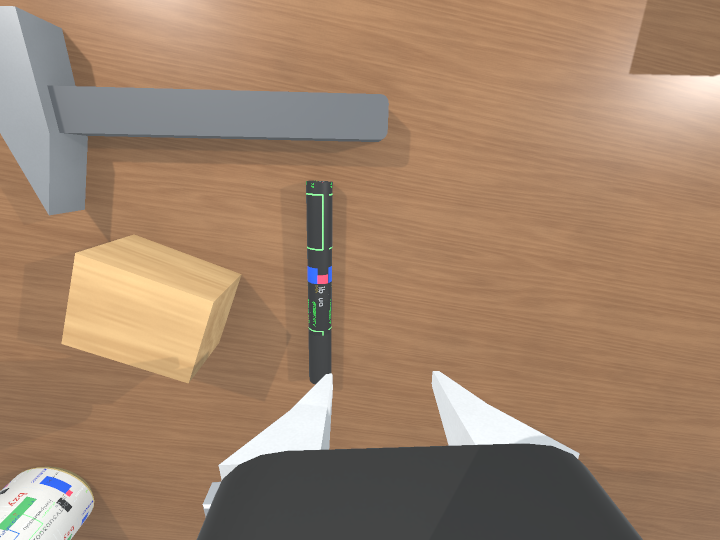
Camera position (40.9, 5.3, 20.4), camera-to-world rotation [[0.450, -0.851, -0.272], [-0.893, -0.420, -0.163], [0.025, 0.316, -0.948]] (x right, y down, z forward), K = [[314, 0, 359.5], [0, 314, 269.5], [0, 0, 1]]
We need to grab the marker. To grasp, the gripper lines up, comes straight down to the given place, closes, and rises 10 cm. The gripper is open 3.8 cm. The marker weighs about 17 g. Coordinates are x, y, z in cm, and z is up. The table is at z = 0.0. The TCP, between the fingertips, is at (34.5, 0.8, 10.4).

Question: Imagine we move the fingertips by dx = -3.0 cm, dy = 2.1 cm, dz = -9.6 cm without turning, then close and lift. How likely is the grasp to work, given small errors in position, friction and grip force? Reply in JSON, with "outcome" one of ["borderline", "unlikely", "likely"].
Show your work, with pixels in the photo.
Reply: Open fingertips: (294, 311) and (349, 310)
Their height above the table: 0.8 cm
Way in: clear.
The fingers overlap it by 0.8 cm from their tips.
Width at the pads: 1.5 cm
Once gripped, the pads press on it head-on.
Weight: about 17 g
Center of mass: (319, 290), 1.6 cm horizontally from the middle of where it's gripped
The pads can hold that.
Answer: {"outcome": "likely"}

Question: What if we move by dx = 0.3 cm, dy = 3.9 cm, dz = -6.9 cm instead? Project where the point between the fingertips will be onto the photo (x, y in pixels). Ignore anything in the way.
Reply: (313, 272)

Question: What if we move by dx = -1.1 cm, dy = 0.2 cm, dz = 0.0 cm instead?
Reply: (365, 397)
